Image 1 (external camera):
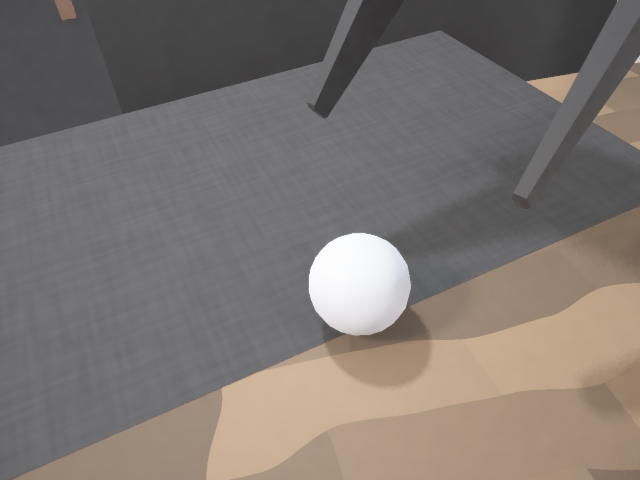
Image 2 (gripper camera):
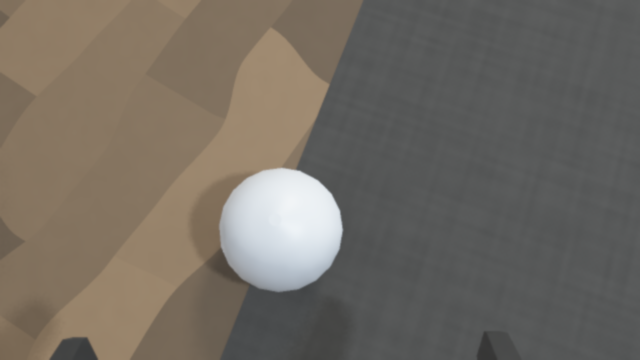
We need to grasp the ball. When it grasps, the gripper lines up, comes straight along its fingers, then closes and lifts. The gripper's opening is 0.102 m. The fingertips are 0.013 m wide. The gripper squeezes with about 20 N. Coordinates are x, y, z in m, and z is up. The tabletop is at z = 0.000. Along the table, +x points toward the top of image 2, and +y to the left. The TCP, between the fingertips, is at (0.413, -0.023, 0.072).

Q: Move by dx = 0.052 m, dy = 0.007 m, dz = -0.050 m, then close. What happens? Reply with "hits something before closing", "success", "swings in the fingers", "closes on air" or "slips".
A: success

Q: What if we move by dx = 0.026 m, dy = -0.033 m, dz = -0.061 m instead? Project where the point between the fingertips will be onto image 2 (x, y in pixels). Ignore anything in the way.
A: (381, 263)

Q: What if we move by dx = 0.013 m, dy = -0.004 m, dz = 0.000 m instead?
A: (301, 297)

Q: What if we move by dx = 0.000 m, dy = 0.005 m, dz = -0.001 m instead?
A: (267, 345)

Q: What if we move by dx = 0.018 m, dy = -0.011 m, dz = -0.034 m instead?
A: (327, 281)

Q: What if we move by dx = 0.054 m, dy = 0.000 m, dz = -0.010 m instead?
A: (290, 158)

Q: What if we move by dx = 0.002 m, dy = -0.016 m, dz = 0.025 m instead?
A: (351, 349)

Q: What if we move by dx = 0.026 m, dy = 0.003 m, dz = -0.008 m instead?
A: (281, 250)

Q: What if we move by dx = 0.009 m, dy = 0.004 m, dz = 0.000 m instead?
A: (273, 312)
